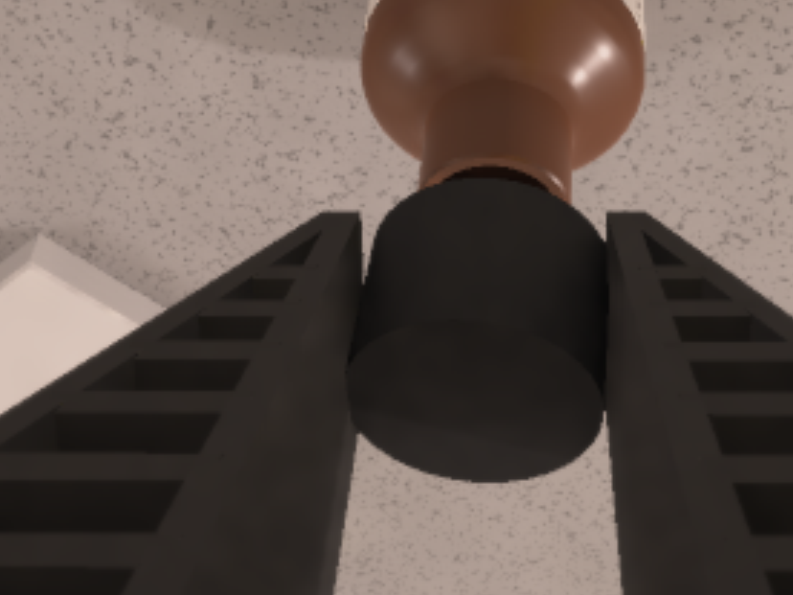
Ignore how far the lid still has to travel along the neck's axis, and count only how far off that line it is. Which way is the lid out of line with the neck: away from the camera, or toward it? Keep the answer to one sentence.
It is out of line toward the camera.

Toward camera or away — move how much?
6.6 mm away from the camera.

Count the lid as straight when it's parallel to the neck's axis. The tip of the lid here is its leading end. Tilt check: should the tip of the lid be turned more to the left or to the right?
left

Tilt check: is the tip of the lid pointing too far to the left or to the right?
right

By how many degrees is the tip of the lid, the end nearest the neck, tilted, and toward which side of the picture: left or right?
3° to the right

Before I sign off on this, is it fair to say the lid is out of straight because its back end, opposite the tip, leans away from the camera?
No

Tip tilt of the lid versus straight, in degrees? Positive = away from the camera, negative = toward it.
+3°
